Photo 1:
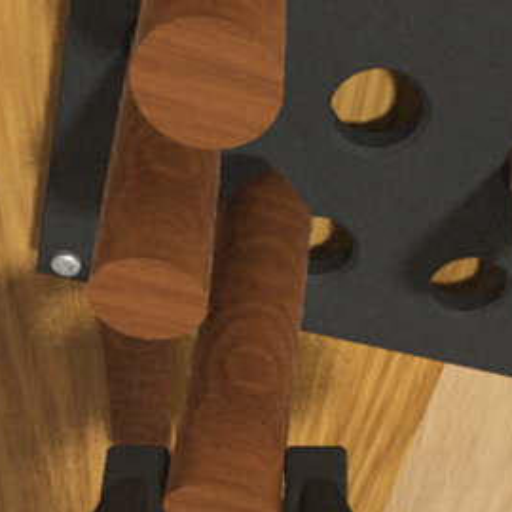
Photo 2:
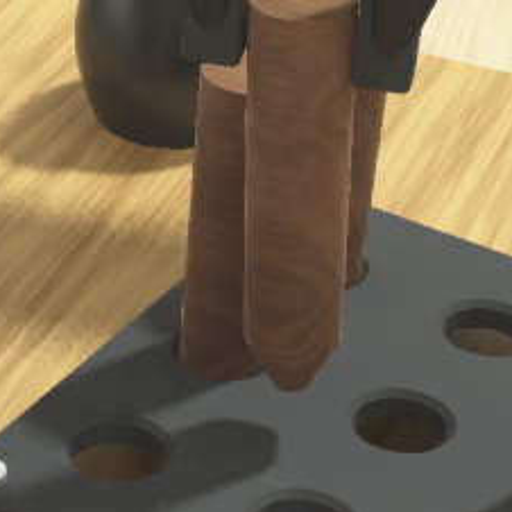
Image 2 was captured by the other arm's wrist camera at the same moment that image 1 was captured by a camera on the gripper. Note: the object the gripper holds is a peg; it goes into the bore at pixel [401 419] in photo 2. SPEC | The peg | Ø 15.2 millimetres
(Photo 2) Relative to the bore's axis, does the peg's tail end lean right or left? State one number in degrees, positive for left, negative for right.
4

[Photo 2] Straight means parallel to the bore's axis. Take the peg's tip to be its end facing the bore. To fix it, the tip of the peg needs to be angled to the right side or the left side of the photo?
It needs to be angled to the left side.

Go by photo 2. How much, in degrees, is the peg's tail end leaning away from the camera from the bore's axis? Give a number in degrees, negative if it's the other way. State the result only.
0

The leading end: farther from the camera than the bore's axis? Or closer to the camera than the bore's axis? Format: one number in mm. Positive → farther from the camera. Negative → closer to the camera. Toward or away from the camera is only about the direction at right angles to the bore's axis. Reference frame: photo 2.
-5.7

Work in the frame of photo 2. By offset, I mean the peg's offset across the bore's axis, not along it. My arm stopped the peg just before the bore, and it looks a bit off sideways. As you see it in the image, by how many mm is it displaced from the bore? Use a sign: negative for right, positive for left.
+18.0 mm
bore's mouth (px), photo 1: [377, 114]
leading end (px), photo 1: [271, 182]
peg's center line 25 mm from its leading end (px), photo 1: [254, 294]
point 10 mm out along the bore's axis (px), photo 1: [379, 155]
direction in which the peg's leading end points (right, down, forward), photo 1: [0.07, -0.84, 0.54]
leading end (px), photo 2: [291, 382]
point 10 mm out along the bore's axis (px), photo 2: [409, 368]
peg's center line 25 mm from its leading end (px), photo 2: [295, 242]
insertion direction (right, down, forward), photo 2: [-0.05, 0.75, 0.66]
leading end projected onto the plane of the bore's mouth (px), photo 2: [285, 425]
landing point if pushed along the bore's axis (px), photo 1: [272, 149]
